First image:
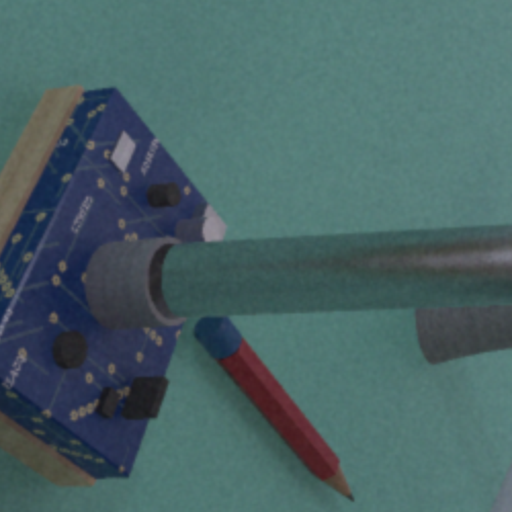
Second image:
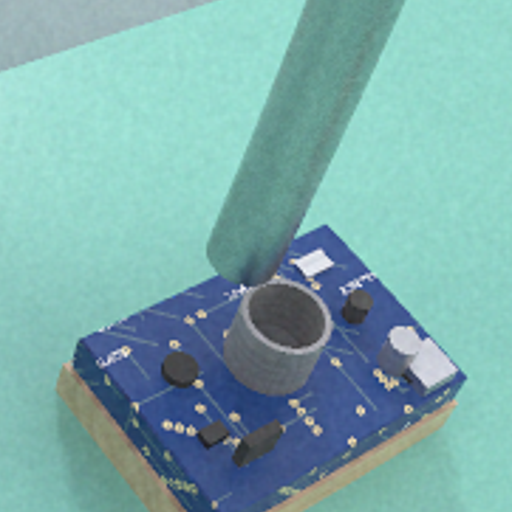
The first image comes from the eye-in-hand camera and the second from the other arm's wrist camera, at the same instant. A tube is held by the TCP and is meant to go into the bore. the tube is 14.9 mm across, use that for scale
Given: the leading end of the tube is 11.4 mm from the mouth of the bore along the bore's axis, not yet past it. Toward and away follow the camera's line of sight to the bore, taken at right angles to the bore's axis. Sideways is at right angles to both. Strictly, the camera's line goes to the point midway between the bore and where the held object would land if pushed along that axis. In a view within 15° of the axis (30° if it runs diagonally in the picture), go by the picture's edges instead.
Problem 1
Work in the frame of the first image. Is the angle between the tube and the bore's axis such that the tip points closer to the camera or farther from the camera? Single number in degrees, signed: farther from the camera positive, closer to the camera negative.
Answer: -2
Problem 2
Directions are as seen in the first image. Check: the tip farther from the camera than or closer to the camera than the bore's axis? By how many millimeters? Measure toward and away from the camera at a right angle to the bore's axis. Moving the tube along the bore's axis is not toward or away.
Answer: Closer, 12.9 mm
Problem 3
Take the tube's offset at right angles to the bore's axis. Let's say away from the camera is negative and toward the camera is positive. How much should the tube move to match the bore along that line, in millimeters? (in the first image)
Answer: -12.9 mm
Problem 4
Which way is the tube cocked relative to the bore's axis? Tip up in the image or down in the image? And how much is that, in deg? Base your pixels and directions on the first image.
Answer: Up, 2°
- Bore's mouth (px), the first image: (172, 281)
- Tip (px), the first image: (183, 280)
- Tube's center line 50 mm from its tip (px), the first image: (422, 268)
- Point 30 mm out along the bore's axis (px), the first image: (299, 270)
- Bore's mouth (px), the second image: (287, 315)
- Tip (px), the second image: (242, 255)
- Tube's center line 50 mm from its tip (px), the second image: (324, 72)
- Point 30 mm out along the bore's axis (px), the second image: (334, 214)
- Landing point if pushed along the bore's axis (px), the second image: (227, 293)
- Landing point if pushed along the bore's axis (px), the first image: (133, 284)
